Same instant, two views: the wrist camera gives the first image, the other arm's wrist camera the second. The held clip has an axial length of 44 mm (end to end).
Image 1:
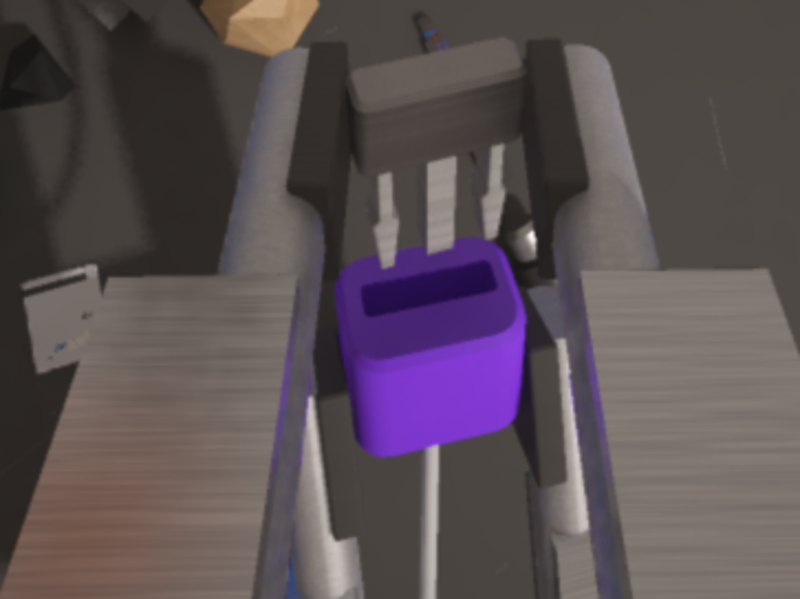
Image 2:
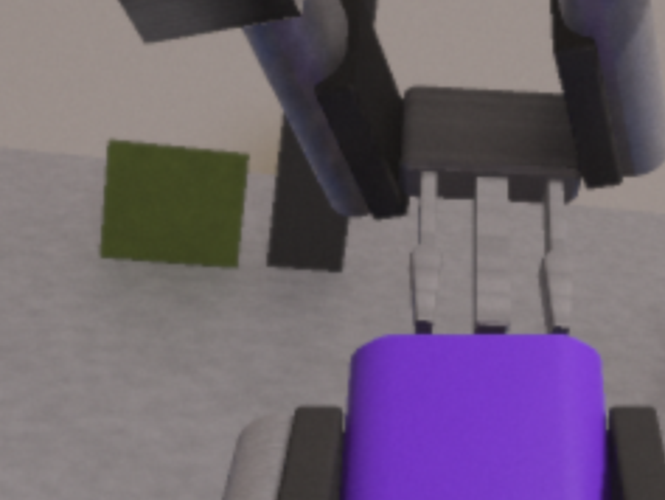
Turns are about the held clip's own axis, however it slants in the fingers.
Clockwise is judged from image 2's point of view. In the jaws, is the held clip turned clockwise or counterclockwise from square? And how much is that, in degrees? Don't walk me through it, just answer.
18° clockwise
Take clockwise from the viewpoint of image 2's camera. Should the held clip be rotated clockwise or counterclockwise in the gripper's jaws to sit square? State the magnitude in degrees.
18° counterclockwise
